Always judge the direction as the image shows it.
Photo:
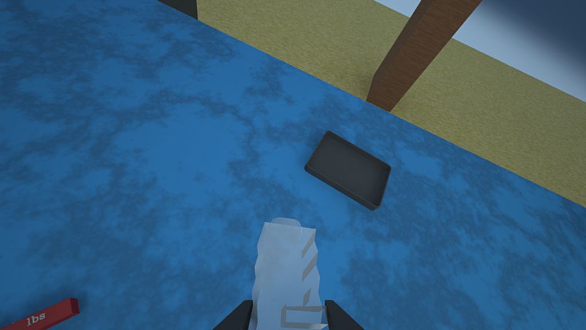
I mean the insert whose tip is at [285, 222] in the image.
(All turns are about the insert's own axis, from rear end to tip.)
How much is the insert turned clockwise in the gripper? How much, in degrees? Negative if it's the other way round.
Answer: +14
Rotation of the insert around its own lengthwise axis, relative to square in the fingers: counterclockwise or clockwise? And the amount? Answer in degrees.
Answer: 14 degrees clockwise
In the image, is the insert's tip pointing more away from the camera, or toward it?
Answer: Away
